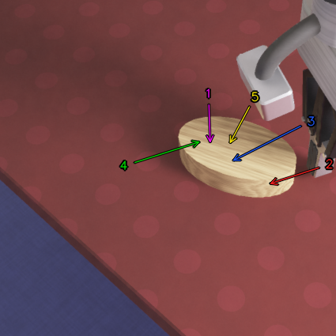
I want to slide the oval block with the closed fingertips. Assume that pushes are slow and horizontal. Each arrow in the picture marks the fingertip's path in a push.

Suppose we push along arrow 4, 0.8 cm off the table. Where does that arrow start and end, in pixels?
From (134, 162) to (198, 142)

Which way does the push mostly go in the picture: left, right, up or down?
right

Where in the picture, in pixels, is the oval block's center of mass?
(236, 156)

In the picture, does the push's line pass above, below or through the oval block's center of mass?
Above it

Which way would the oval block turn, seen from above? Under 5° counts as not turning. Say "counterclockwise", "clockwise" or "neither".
clockwise
